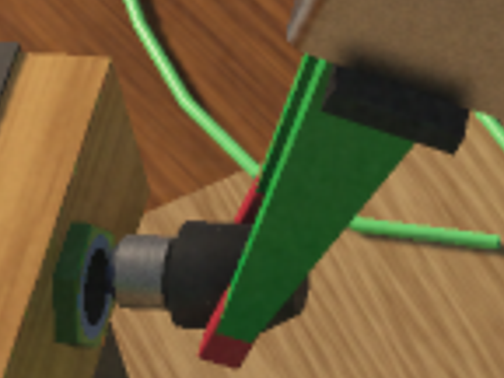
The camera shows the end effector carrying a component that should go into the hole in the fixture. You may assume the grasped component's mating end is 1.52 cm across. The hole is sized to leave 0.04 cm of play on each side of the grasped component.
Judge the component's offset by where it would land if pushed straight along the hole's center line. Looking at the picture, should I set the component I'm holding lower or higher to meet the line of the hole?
lower
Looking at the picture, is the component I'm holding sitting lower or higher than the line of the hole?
higher
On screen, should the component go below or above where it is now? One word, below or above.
below
